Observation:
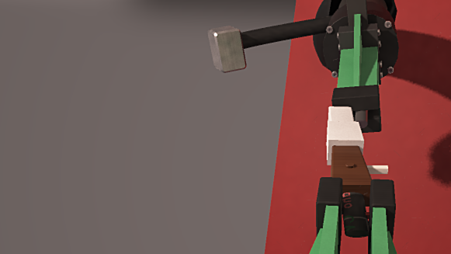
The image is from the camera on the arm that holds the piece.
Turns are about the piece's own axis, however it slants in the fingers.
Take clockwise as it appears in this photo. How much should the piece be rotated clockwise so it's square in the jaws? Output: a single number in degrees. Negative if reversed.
-3
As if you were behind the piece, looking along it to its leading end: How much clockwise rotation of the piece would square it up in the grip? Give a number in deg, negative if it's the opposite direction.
-3
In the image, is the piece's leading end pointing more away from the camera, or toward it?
away
